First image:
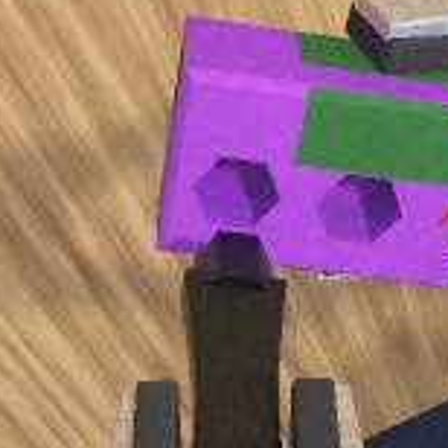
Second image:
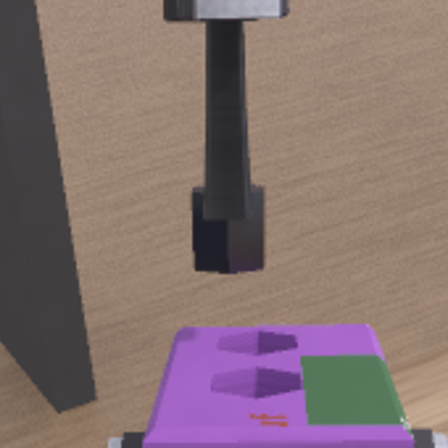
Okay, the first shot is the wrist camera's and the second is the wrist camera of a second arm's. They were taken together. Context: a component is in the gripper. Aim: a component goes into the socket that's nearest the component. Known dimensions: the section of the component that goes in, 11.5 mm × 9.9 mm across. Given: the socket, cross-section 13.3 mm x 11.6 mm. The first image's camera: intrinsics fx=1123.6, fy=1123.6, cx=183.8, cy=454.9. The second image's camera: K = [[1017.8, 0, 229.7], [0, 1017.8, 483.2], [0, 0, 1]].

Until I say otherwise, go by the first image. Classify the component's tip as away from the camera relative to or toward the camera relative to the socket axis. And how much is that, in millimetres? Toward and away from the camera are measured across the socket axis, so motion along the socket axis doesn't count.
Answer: away, 3.7 mm
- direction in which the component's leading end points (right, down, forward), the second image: [0.02, 0.92, 0.40]
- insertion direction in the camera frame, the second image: [0.03, 0.92, 0.40]

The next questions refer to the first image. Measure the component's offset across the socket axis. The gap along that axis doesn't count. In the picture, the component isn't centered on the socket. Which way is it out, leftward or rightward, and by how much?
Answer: Leftward, 0.8 mm

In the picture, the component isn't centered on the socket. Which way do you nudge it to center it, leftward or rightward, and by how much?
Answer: Rightward, 0.8 mm
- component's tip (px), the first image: (232, 259)
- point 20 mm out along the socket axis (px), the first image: (238, 276)
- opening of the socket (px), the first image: (236, 193)
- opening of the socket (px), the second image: (257, 342)
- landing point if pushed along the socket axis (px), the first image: (231, 214)
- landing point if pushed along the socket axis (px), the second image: (231, 342)
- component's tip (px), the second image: (229, 266)
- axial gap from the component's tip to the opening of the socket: 11.2 mm
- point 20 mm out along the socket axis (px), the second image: (255, 202)
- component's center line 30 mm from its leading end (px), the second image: (225, 35)
